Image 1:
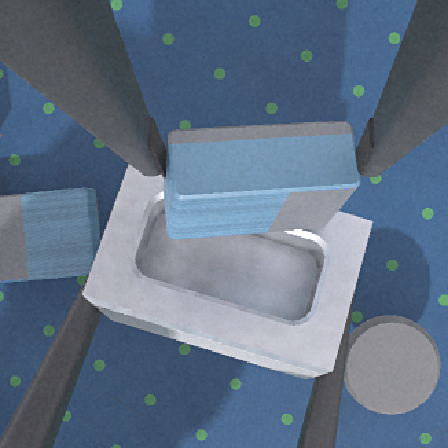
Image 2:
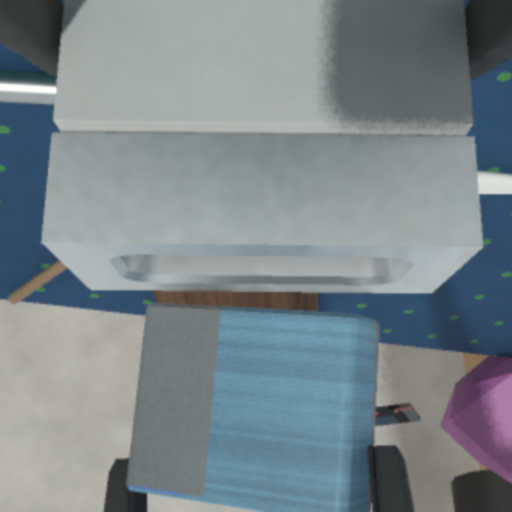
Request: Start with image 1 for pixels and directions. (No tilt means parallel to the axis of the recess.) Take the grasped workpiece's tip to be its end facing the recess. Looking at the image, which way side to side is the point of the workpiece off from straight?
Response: Left
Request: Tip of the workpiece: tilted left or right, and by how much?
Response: Left by 5.3°
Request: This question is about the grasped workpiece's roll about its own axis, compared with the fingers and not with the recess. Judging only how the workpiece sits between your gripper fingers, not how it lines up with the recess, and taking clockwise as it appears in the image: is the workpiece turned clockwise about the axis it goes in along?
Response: No
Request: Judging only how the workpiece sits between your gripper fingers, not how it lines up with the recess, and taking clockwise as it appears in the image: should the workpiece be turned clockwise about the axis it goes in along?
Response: Yes
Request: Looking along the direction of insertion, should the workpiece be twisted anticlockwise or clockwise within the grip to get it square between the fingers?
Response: clockwise
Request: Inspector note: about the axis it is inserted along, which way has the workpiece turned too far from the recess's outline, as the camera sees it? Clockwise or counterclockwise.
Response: counterclockwise
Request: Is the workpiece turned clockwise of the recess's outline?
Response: No.
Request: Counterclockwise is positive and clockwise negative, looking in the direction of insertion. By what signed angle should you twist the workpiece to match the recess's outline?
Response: -23.4°
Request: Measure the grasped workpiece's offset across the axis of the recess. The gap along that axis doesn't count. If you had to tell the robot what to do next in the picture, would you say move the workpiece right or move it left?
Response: I'd say move it left.
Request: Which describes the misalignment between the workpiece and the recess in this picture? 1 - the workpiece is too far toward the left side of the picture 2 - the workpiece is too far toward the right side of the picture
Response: 2
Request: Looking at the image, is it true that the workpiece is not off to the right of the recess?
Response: No
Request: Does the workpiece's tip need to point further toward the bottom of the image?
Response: No
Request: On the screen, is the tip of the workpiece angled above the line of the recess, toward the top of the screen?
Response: No
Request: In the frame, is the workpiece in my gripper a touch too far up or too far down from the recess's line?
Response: up
